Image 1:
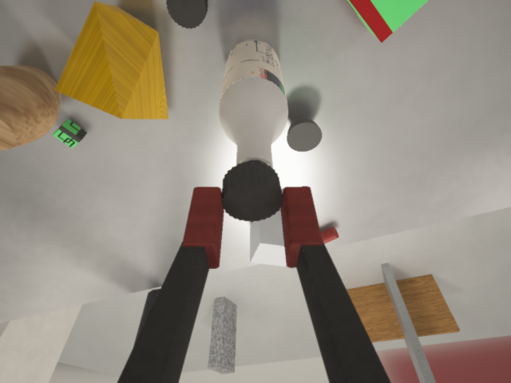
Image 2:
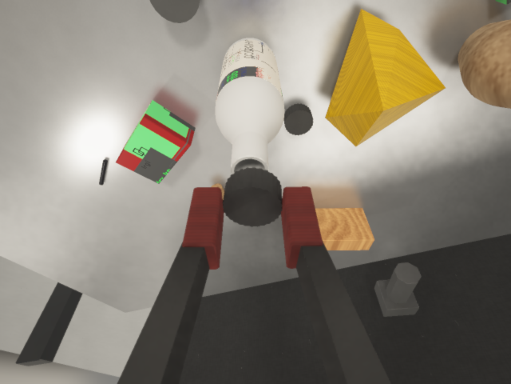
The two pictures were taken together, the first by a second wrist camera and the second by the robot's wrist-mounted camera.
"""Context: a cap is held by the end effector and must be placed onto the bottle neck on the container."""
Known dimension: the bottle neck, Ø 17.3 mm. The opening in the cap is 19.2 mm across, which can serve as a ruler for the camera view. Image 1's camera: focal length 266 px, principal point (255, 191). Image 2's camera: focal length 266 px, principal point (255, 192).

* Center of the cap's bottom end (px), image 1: (251, 183)
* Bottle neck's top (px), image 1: (254, 171)
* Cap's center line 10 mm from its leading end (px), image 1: (252, 201)
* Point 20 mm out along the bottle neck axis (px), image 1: (255, 205)
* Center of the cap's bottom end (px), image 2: (253, 188)
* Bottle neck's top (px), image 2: (249, 171)
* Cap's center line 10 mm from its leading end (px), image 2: (252, 206)
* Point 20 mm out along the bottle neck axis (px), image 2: (249, 204)
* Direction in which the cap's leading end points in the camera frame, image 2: [0.04, -0.72, 0.70]
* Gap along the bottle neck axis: 9.2 mm
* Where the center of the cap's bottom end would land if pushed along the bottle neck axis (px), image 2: (253, 174)
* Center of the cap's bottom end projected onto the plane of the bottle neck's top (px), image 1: (251, 168)
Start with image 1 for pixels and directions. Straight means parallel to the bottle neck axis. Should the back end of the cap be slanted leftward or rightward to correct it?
It should be slanted leftward.
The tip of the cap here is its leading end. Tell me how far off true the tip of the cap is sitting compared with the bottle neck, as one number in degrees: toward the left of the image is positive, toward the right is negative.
3°
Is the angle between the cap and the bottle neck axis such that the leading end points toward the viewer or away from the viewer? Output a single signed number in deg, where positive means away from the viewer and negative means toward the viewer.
0
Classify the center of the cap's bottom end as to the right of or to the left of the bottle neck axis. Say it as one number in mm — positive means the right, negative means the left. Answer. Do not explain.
-1.6
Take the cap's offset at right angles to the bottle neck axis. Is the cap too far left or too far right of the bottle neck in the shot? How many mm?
Left, 1.6 mm
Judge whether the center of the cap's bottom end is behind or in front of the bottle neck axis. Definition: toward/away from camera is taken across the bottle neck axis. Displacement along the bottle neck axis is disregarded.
In front
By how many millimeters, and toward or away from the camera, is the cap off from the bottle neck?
1.9 mm toward the camera.
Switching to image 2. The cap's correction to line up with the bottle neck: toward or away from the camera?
Toward
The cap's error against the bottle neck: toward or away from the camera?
Away
